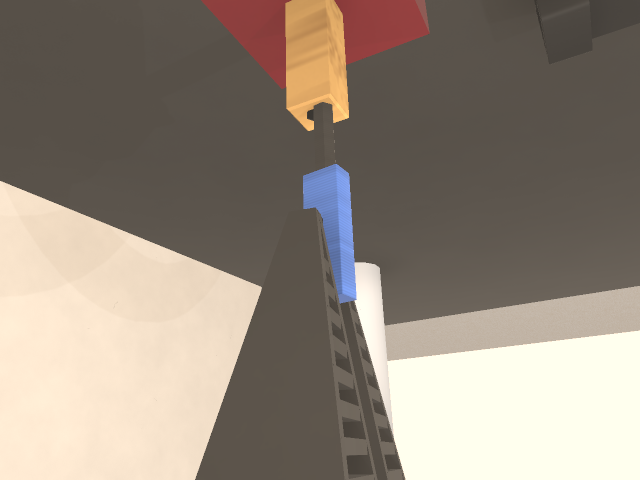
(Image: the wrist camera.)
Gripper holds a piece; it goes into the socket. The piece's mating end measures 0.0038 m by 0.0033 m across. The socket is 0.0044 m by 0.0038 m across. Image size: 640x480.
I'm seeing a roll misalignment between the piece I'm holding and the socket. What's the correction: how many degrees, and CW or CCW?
7° CW
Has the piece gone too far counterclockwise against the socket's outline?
Yes
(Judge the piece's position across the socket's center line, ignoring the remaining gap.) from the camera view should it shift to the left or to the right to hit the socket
to the left
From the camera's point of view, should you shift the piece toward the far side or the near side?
The far side
